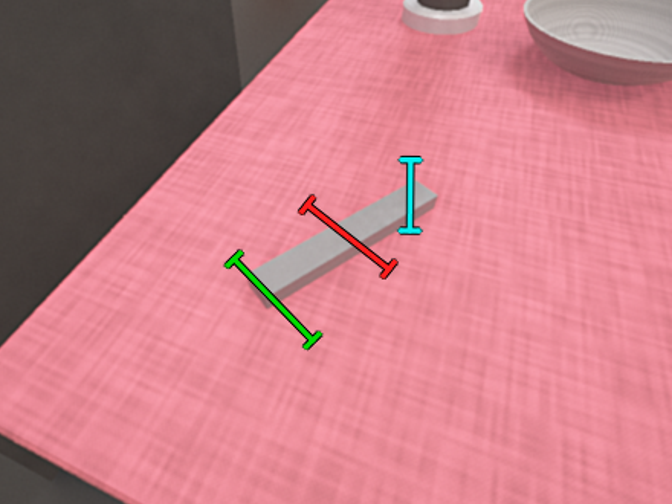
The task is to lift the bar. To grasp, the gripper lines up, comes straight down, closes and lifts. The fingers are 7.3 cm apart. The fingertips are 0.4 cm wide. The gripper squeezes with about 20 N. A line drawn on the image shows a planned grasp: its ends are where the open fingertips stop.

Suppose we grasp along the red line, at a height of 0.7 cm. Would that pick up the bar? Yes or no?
Yes
